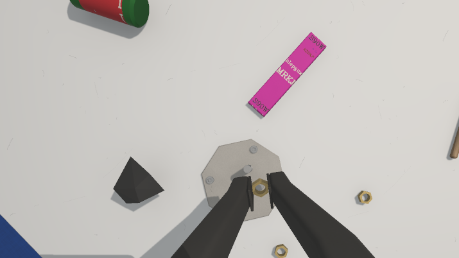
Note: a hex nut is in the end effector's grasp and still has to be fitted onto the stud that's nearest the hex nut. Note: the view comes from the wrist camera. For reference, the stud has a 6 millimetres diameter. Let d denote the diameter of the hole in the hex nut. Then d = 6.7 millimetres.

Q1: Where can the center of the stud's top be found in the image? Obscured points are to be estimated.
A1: [259, 186]
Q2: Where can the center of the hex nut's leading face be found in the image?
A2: [260, 185]
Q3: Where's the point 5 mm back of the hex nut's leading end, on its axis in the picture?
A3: [260, 189]
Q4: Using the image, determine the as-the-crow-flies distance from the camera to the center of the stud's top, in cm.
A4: 19.2 cm
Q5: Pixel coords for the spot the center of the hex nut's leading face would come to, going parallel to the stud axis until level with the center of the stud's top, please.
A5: [260, 182]
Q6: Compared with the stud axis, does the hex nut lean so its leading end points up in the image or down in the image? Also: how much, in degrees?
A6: Hard to tell from this view: somewhere between 46.0° up and 12.0° up. I'd look again from closer, or from another side.
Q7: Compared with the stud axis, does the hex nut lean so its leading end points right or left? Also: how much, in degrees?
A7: Hard to tell from this view: probably between 27.0° left and 6.0° right. A closer look or another angle would help.
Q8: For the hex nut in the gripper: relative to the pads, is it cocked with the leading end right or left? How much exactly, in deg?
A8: Hard to tell from this view: probably between 12.0° left and 17.0° right. A closer look or another angle would help.
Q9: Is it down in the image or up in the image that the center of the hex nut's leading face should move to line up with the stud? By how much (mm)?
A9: down, 2.7 mm
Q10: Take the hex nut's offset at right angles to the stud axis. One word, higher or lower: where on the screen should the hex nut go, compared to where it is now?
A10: lower
